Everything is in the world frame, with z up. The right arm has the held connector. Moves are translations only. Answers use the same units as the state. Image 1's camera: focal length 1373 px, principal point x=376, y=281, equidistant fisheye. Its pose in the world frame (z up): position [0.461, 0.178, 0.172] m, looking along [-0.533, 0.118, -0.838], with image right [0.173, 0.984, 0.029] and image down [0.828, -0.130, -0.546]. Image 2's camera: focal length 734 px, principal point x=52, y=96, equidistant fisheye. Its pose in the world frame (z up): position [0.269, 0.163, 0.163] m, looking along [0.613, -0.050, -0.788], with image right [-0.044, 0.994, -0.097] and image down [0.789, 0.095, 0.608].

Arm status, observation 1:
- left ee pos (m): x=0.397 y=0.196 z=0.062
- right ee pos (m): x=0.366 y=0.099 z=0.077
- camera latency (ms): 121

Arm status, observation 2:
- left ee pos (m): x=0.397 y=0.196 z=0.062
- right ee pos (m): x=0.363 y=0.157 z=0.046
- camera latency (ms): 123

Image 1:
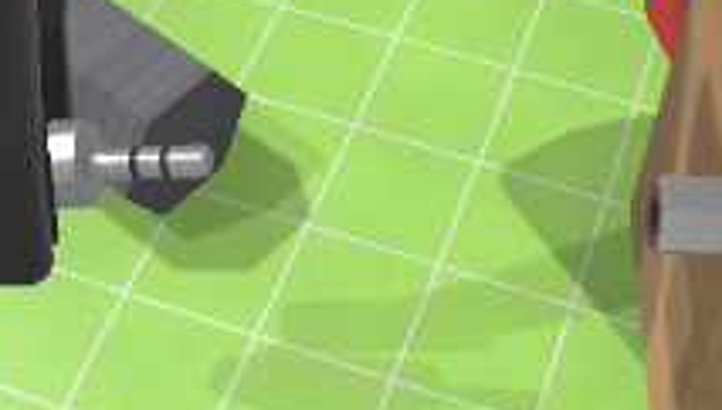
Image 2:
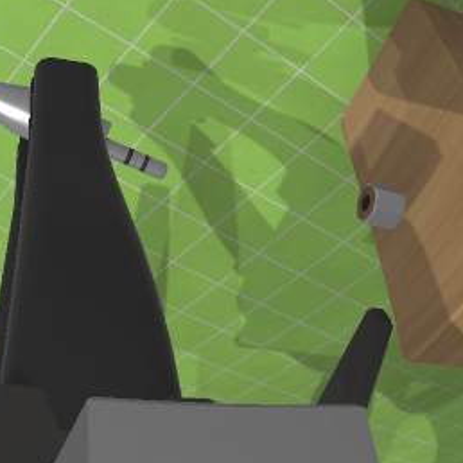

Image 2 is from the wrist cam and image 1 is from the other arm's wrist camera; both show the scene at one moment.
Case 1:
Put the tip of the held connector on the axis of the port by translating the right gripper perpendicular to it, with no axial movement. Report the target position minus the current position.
x=0.001 y=0.000 z=-0.006

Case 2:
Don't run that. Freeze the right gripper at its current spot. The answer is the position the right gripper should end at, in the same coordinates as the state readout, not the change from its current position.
x=0.363 y=0.157 z=0.046
